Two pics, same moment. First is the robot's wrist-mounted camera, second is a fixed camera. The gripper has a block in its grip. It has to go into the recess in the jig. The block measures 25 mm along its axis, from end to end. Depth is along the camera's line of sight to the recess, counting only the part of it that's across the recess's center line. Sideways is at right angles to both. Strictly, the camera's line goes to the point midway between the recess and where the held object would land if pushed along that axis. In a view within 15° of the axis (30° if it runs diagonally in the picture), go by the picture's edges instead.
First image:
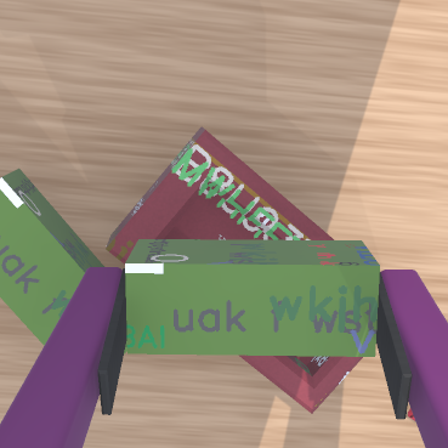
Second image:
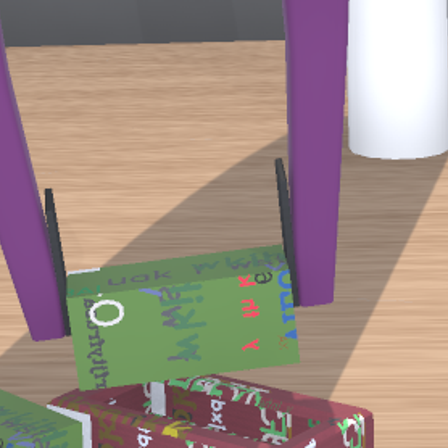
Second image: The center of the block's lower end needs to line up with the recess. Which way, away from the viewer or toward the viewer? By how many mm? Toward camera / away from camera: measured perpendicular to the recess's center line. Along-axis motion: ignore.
toward, 3.9 mm

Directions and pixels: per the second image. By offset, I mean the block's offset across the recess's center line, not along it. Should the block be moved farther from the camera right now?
No

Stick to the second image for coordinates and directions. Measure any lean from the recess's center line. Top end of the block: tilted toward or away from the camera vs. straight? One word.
toward

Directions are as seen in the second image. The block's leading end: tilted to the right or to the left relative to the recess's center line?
right

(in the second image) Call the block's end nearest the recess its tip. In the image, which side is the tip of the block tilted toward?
Right

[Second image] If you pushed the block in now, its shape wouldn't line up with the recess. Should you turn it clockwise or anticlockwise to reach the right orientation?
Turn it clockwise.

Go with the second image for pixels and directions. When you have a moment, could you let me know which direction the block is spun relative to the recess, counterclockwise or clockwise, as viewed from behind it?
Counterclockwise
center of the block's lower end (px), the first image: (249, 280)
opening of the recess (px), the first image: (262, 285)
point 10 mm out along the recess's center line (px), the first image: (267, 295)
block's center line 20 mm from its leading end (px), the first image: (250, 304)
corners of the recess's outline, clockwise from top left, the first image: (208, 186), (367, 319), (313, 379), (154, 250)
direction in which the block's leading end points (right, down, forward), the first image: [0.03, -0.22, 0.97]
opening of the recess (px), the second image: (209, 406)
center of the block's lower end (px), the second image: (188, 362)
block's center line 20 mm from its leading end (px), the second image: (178, 288)
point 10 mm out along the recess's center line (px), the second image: (207, 368)
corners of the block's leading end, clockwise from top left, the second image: (80, 361), (292, 333), (300, 362), (79, 391)
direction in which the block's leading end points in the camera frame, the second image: [0.13, 0.97, 0.21]
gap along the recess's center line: 10.5 mm
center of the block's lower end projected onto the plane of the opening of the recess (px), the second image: (189, 401)
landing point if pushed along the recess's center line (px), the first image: (245, 271)

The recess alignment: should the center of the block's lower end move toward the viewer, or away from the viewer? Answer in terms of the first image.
away

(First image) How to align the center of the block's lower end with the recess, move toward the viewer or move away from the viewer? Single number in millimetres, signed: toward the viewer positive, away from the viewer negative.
-5.8
